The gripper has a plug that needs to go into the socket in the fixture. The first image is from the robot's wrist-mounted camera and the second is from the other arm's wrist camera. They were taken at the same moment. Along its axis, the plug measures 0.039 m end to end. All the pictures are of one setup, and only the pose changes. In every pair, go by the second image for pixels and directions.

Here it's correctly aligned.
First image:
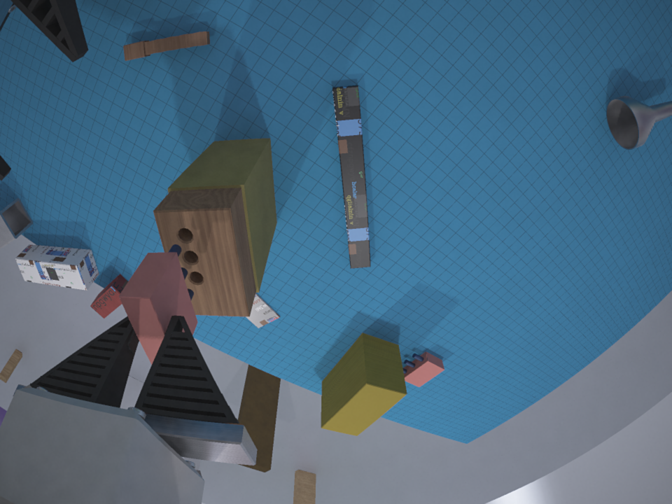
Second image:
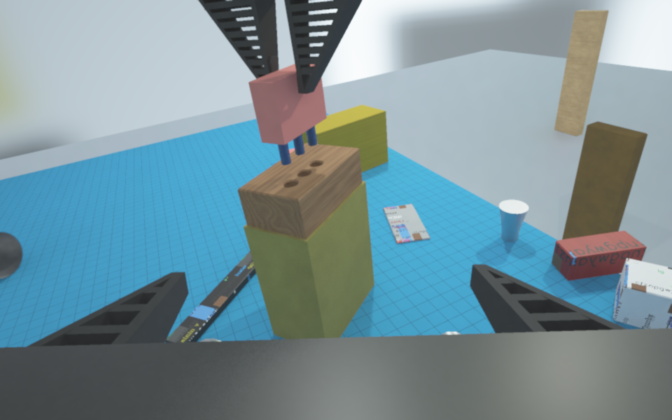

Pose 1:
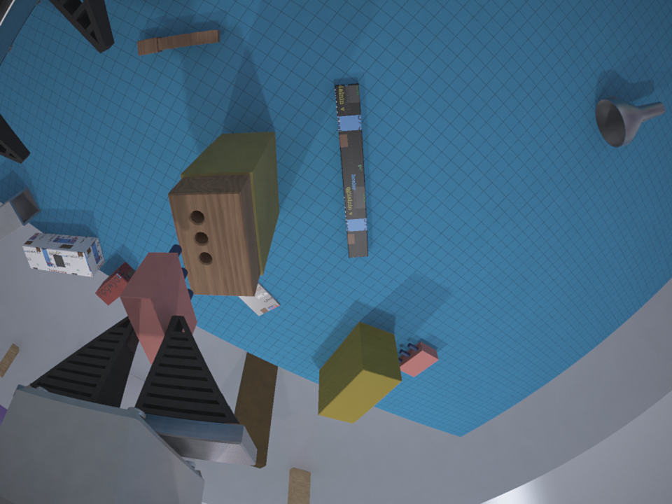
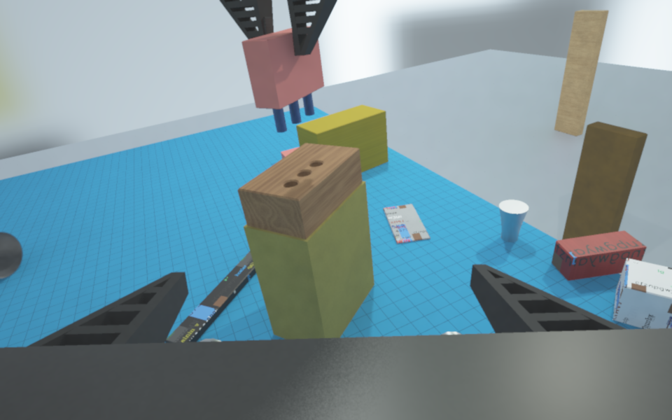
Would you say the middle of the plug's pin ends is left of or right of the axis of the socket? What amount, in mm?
Right, 1 mm
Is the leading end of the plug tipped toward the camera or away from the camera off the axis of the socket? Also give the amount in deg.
0 degrees
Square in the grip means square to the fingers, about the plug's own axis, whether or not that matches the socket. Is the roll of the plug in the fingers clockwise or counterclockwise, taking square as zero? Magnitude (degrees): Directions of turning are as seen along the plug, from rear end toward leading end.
Clockwise, 1 degree
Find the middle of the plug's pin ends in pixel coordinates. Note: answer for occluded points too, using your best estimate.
[296, 122]
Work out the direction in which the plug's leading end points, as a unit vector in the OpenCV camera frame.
[0.11, 0.86, 0.50]

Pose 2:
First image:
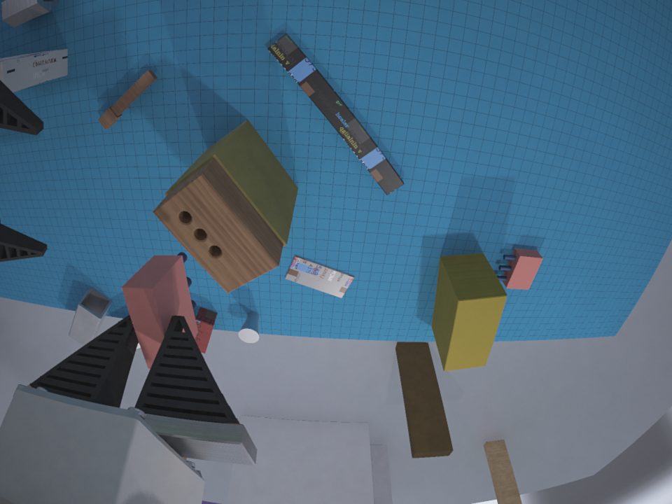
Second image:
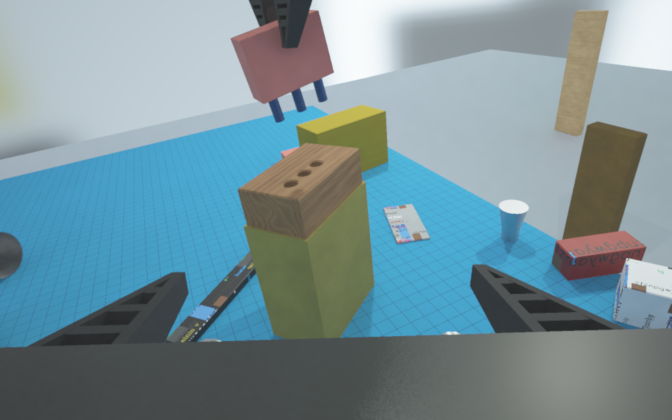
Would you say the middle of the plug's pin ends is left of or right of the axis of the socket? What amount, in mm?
Right, 4 mm
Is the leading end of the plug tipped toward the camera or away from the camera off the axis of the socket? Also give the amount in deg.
Away, 5 degrees
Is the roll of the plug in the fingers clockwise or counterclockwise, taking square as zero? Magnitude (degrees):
0 degrees
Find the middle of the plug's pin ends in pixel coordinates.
[301, 110]
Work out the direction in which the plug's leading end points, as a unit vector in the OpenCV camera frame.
[0.25, 0.78, 0.58]
